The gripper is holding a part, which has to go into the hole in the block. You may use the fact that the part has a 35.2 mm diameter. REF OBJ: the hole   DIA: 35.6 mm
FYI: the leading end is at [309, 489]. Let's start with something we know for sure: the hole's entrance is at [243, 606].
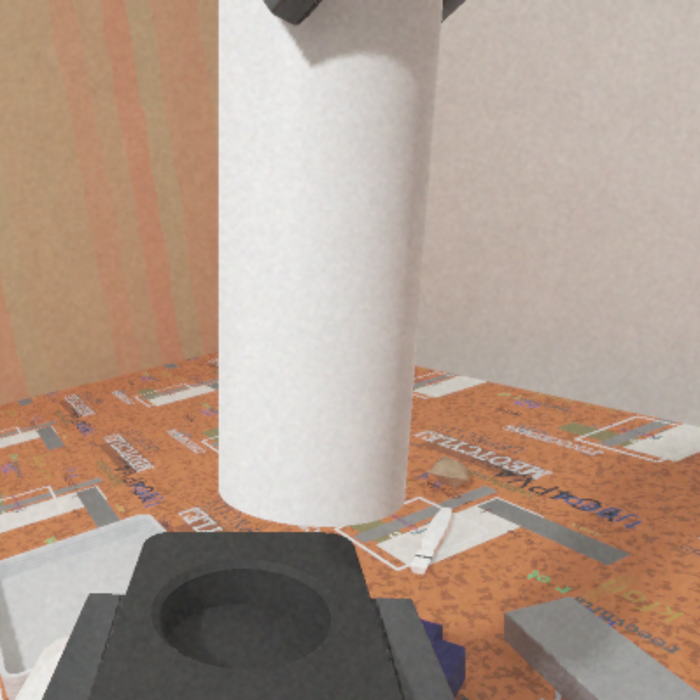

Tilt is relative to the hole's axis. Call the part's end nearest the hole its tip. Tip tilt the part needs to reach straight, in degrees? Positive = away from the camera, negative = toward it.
+3°
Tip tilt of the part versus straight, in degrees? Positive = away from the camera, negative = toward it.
-3°
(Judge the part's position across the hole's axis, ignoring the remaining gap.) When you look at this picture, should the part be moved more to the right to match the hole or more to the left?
left
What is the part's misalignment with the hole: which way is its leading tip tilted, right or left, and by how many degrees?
Left, 2 degrees
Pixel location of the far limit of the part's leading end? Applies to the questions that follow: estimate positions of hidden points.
[304, 461]
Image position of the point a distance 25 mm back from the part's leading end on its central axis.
[314, 361]
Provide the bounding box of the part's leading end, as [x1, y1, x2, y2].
[219, 461, 404, 526]
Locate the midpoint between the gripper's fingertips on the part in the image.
[311, 3]
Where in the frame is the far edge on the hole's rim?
[247, 562]
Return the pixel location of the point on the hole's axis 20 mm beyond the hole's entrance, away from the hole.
[241, 518]
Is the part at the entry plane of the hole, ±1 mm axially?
no
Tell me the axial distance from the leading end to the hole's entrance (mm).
26.2
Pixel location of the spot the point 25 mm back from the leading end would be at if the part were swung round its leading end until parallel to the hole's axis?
[310, 363]
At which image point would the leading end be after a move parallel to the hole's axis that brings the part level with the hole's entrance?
[308, 606]
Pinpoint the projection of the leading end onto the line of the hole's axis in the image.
[241, 490]
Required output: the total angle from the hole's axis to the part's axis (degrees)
3
